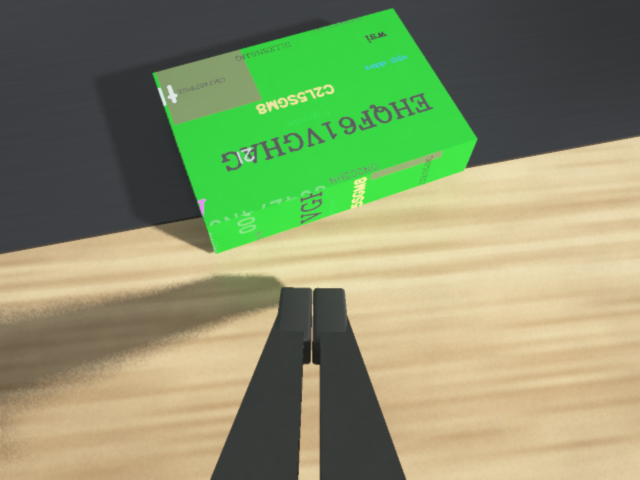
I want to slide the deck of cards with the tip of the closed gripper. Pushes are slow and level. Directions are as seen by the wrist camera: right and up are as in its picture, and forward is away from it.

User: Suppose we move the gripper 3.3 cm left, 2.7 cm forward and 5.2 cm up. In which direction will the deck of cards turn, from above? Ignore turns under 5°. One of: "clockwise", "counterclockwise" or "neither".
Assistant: clockwise
